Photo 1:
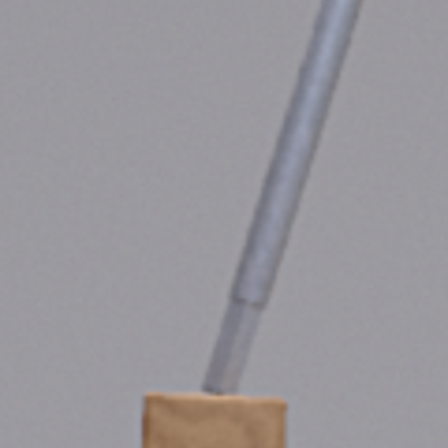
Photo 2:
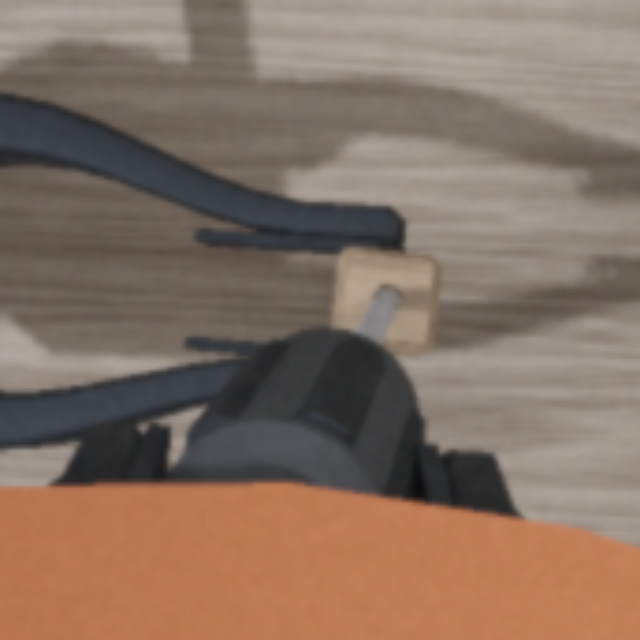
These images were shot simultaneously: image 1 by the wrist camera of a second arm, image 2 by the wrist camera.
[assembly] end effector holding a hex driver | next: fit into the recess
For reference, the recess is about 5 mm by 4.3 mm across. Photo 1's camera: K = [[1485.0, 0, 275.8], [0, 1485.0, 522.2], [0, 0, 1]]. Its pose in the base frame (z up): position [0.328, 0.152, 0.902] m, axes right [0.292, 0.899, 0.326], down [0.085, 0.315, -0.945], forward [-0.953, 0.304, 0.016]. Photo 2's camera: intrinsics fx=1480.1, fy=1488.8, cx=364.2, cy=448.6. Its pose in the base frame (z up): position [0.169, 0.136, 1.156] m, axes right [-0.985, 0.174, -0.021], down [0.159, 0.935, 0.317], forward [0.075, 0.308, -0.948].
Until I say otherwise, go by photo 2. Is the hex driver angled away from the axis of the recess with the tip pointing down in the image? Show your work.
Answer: Tip at (388, 299)
50 mm back along its center line: (353, 369)
If it were straight, that would be at (399, 274)
The difference has a component of 94.1 px down in the image
At about 7.58 px/mm, that's 94.1 / 7.58 = 12.4 mm
Its back end leans asin(12.4 / 50) = 14° that way, so its tip points up in the image
So: No
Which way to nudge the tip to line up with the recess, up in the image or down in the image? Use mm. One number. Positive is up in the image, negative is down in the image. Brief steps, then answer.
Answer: Tip at (388, 299), recess at (388, 298)
Gap along the axis ≈ 0.7 mm
Pushed straight in, it lands at (387, 299)
Its miss has a component of 1.5 px down in the image
Scale that way ≈ 6.06 px/mm
Offset = 1.5 / 6.06 = 0.2 mm
So: 0.2
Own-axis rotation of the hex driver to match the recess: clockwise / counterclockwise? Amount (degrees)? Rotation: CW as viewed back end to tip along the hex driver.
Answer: Hard to tell from this view: probably between 23° clockwise and 13° counterclockwise. A closer look or another angle would help.
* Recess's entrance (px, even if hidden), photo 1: (215, 401)
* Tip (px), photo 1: (217, 395)
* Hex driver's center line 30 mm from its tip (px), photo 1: (306, 112)
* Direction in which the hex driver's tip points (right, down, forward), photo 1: [-0.30, 0.95, 0.08]
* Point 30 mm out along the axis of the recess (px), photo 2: (394, 284)
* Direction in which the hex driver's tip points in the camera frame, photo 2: [0.11, -0.28, 0.95]
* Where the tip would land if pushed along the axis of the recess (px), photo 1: (217, 402)
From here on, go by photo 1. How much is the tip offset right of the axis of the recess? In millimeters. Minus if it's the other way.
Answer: 0.2
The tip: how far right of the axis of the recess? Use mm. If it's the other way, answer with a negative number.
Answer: 0.2
